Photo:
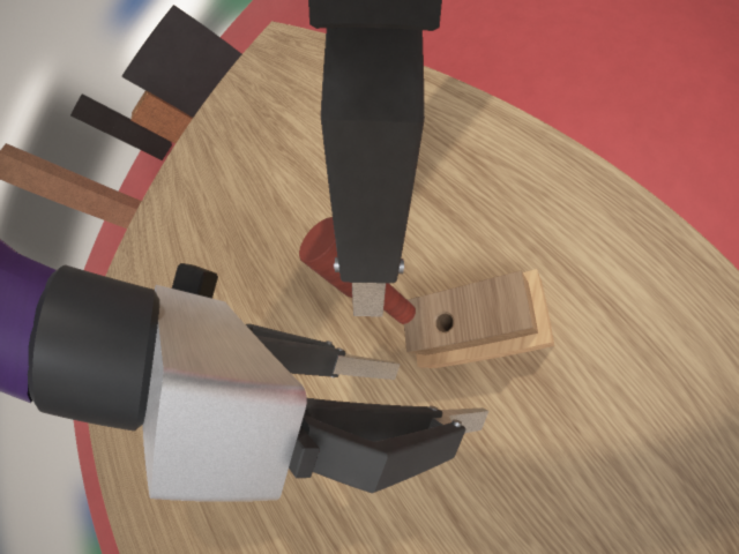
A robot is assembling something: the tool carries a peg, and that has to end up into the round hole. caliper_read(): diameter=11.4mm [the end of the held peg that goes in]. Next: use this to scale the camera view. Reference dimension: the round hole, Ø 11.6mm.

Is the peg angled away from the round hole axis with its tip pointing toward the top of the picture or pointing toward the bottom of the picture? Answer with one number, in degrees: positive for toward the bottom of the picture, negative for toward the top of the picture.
14
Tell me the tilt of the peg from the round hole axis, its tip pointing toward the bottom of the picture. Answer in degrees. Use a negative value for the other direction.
14
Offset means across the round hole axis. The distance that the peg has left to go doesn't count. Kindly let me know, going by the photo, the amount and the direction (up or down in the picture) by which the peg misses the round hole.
Down, 2.7 mm
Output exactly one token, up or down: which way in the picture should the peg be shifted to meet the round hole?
up
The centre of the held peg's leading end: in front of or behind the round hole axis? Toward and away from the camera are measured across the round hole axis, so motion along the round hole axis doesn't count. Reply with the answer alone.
Behind
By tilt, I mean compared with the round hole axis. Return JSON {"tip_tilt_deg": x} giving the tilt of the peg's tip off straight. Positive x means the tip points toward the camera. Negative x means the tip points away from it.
{"tip_tilt_deg": 12}
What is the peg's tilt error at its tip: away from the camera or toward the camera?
The tip is off by 12° toward the camera.
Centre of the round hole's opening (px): (443, 322)
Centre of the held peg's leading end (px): (406, 313)
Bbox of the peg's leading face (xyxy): [396, 304, 415, 324]
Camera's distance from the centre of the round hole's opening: 21.9 cm
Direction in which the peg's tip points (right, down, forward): [0.59, 0.52, 0.62]
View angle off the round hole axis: 23 degrees
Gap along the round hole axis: 44.9 mm
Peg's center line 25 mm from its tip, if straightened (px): (380, 304)
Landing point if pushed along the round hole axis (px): (439, 325)
